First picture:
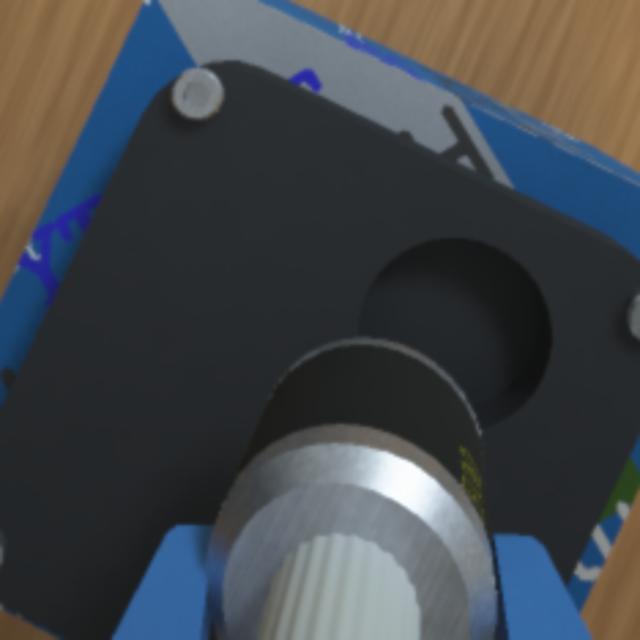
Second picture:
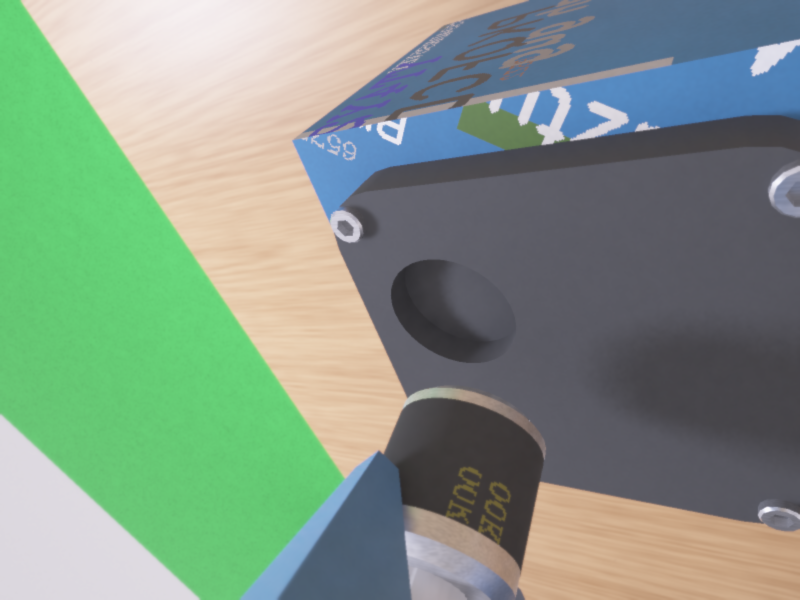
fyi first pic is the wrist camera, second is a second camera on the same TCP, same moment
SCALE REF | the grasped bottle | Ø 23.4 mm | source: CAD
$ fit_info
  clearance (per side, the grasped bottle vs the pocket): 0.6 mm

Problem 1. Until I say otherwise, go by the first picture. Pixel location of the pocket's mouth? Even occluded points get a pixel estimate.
x=454, y=334

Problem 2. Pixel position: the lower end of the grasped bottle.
x=371, y=440

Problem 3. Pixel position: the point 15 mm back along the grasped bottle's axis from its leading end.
x=357, y=526

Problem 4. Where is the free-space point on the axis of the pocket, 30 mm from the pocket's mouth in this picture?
x=499, y=464

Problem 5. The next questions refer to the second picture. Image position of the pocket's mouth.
x=450, y=314

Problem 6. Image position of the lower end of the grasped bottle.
x=474, y=422

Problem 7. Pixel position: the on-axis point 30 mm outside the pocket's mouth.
x=376, y=443

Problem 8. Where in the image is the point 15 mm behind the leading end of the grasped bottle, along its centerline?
x=447, y=509

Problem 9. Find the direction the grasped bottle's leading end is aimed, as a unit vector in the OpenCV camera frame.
[0.35, -0.70, 0.62]

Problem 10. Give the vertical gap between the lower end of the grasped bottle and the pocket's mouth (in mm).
17.3

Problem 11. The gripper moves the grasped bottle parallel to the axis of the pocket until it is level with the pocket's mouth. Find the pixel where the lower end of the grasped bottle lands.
x=506, y=350

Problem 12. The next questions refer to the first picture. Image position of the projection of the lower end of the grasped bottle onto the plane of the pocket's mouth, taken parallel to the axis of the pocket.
x=365, y=370

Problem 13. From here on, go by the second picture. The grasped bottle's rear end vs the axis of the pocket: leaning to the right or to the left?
right

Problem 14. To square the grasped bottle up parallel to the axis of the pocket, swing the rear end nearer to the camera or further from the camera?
nearer

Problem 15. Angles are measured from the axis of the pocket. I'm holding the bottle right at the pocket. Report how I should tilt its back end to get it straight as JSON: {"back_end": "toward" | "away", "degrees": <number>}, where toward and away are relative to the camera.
{"back_end": "toward", "degrees": 4}

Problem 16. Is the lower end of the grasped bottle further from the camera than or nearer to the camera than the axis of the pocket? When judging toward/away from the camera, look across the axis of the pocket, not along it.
further

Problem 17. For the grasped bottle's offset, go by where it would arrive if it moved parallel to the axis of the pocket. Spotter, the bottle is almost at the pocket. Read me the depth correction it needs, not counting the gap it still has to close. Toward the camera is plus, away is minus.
+1.7 mm

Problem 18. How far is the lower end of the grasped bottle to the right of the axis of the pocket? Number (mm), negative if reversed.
12.0

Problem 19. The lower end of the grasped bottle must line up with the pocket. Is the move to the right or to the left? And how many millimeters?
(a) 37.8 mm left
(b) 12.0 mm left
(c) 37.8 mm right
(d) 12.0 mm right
b
